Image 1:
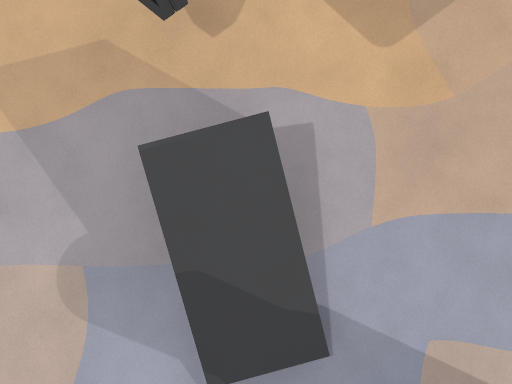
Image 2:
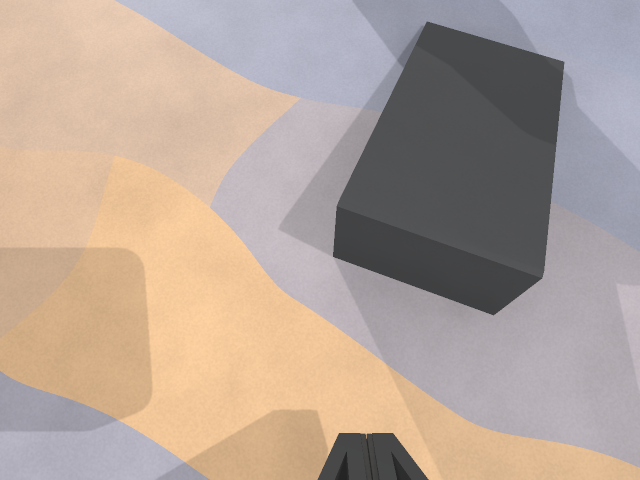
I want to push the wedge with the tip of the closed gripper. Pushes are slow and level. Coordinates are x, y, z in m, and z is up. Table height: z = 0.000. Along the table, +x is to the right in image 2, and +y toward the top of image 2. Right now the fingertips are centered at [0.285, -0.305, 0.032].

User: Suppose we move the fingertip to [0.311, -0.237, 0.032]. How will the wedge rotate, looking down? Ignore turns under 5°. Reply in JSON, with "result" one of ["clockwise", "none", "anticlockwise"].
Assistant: {"result": "none"}

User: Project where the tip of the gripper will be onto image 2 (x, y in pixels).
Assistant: [457, 173]

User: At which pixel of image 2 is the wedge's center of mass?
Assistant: [453, 170]

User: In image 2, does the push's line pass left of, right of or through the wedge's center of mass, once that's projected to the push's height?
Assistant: Through it
